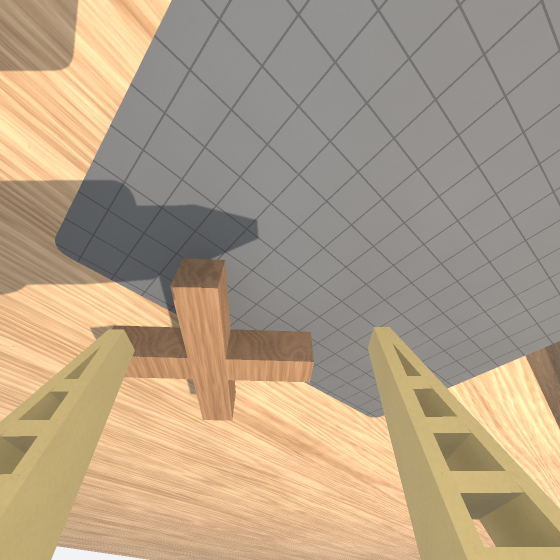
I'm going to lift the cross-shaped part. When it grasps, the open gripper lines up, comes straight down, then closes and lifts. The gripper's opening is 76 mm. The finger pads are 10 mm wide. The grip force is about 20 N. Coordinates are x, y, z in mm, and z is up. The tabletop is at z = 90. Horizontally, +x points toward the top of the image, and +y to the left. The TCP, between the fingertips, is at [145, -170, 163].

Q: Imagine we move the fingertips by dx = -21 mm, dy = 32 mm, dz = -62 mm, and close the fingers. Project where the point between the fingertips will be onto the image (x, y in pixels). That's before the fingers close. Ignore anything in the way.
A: [200, 272]

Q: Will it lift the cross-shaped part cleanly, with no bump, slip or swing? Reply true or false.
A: true

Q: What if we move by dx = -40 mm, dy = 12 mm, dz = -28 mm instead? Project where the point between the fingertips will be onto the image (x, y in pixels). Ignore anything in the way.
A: [234, 346]

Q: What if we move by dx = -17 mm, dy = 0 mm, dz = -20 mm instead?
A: [256, 327]
